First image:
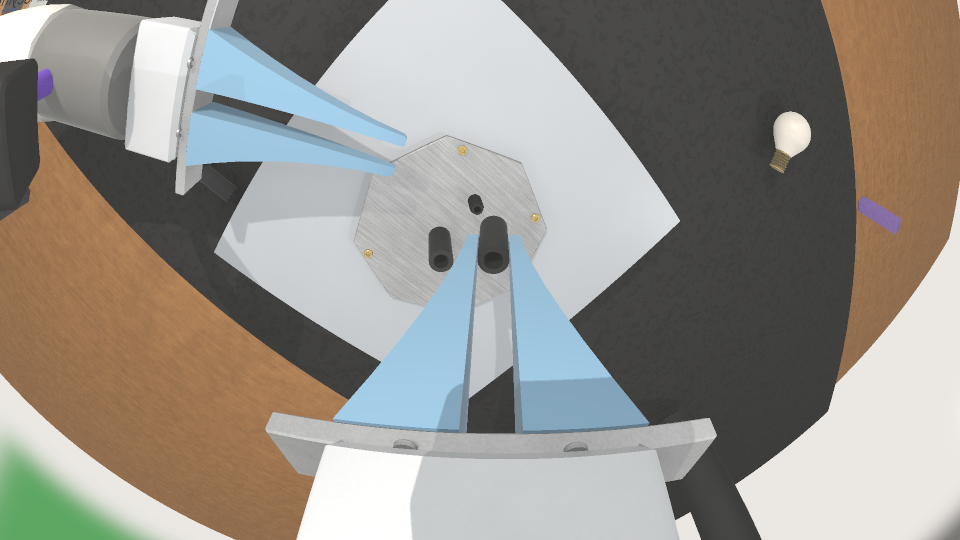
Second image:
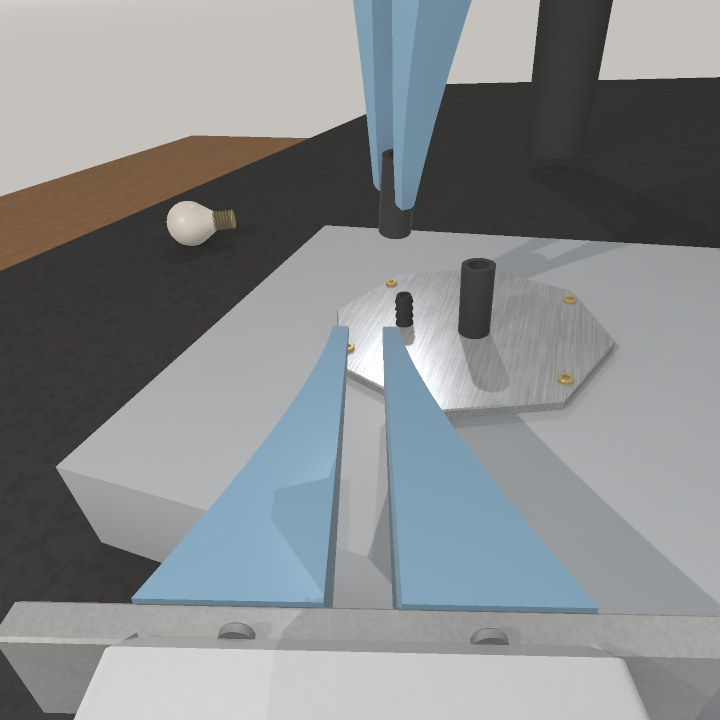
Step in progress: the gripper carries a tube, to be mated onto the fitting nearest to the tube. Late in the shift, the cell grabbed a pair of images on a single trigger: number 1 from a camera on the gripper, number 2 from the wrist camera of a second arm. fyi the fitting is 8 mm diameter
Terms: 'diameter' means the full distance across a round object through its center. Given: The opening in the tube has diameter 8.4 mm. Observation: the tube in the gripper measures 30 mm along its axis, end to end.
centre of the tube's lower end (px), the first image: (493,227)
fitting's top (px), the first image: (477,209)
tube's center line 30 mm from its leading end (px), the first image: (493,260)
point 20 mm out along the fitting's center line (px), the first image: (482,224)
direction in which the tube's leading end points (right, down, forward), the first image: [0.02, -0.53, 0.85]
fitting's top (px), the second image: (403,294)
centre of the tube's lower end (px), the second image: (394,231)
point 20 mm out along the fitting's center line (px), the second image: (403,250)
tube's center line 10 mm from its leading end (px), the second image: (396,208)
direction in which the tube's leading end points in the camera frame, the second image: [-0.01, 0.73, 0.68]
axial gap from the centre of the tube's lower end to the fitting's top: 26.9 mm
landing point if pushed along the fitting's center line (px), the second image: (396,291)
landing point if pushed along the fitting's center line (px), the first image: (486,207)

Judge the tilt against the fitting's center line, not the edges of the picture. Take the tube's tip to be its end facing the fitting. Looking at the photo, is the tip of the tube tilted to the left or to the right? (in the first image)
To the right.

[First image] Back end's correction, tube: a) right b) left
a

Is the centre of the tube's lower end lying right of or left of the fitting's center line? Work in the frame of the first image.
right

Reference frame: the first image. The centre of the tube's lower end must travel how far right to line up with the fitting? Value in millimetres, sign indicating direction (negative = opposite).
-4.8
